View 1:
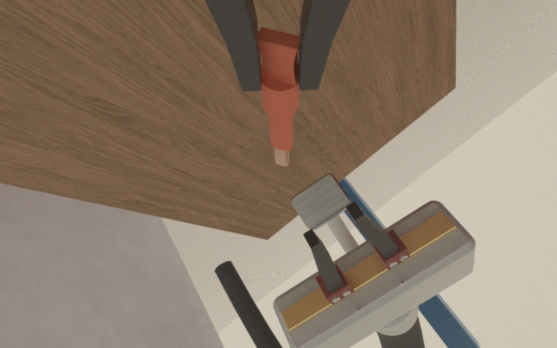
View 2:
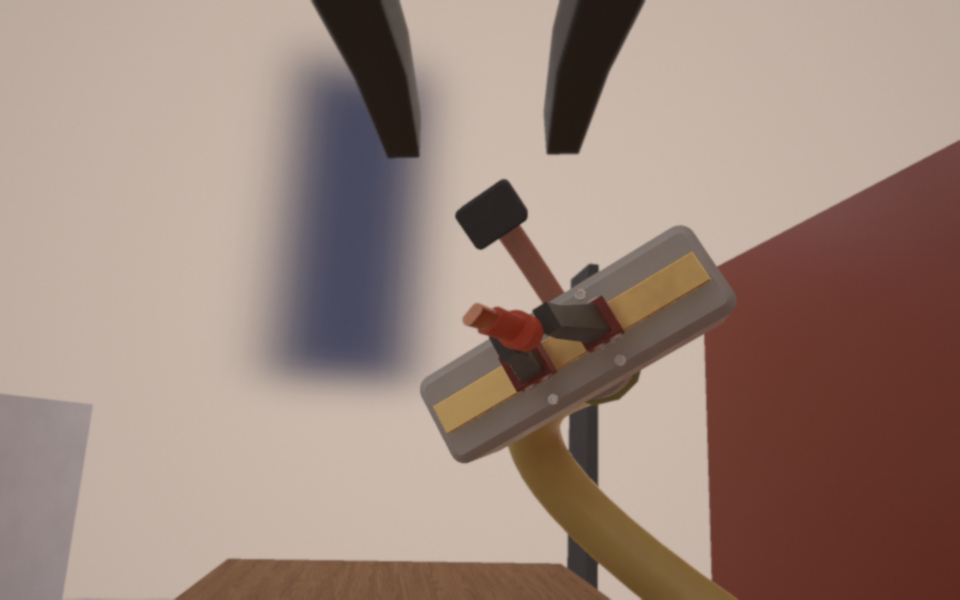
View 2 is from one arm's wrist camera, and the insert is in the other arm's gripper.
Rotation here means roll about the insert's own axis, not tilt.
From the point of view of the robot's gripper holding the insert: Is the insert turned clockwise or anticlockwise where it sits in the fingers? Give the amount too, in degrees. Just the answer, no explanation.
19° clockwise
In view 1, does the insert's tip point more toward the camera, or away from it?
away
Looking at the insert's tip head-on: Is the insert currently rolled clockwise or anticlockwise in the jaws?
anticlockwise
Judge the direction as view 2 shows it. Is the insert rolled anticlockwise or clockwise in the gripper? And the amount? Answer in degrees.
19° anticlockwise
